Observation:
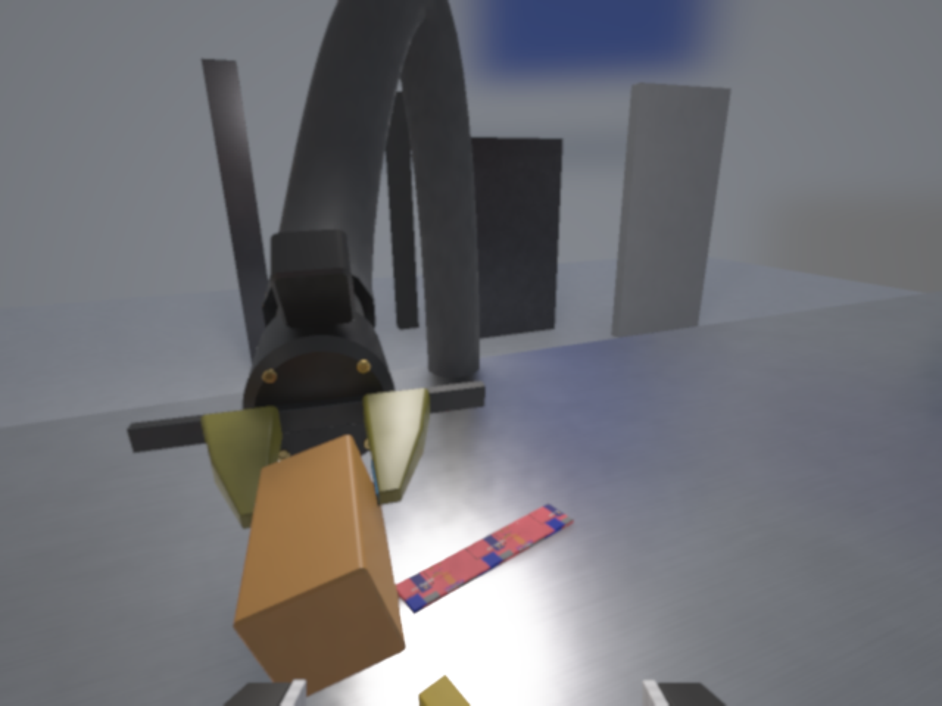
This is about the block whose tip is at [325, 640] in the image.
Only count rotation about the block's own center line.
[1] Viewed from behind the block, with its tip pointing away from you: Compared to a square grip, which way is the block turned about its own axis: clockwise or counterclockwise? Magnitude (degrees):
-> 16 degrees clockwise
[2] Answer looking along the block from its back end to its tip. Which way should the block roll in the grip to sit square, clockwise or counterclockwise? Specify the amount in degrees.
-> 16 degrees counterclockwise
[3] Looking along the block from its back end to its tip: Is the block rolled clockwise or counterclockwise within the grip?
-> clockwise
